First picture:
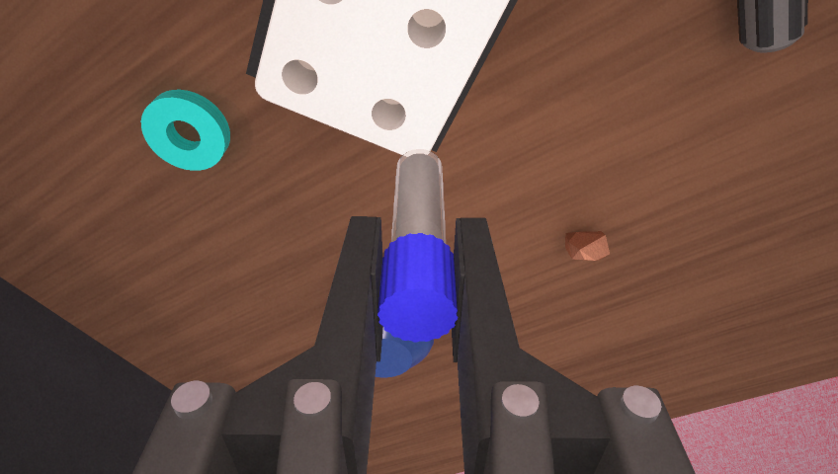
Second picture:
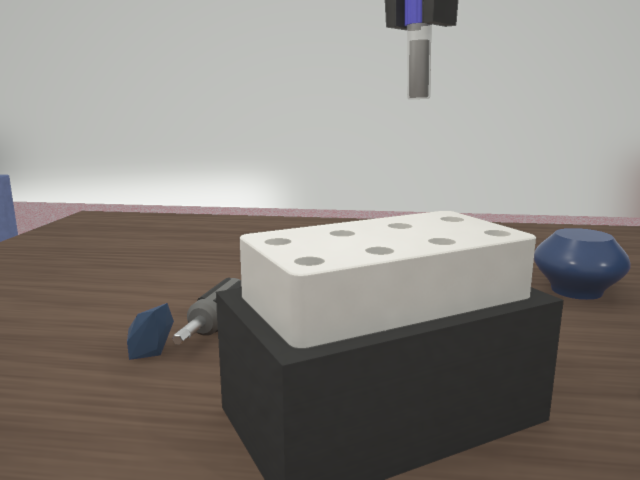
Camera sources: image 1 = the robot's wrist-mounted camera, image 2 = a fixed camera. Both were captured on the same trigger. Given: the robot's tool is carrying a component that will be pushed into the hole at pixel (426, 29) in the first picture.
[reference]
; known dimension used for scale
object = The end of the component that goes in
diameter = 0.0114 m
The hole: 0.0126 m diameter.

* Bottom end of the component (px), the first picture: (419, 166)
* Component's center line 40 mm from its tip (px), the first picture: (418, 277)
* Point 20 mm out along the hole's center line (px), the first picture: (424, 51)
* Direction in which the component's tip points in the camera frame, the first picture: [0.01, -0.64, 0.77]
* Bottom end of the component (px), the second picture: (418, 99)
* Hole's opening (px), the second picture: (400, 225)
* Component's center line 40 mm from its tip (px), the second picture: (419, 13)
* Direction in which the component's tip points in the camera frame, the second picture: [0.03, 0.97, 0.24]
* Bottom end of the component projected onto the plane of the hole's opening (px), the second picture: (413, 221)
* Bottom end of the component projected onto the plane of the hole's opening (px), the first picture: (427, 69)
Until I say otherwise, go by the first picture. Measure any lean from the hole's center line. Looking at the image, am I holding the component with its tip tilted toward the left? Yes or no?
Yes
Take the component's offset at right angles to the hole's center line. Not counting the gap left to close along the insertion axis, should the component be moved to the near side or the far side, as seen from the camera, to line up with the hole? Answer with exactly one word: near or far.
near
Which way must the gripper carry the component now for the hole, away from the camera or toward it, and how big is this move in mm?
Toward the camera, 13.7 mm.
